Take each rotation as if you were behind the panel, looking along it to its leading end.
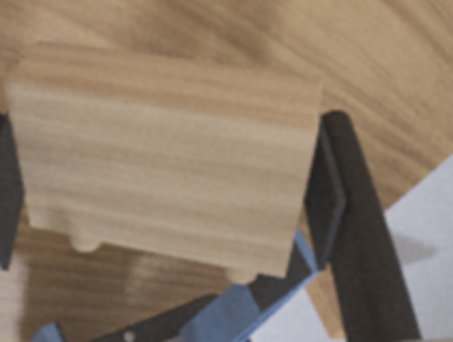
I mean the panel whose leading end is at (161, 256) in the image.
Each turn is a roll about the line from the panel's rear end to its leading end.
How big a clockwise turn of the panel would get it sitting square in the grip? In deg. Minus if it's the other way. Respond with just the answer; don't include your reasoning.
-14
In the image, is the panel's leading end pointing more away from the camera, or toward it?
away
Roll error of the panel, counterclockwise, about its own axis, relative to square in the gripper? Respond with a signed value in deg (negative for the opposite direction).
-14
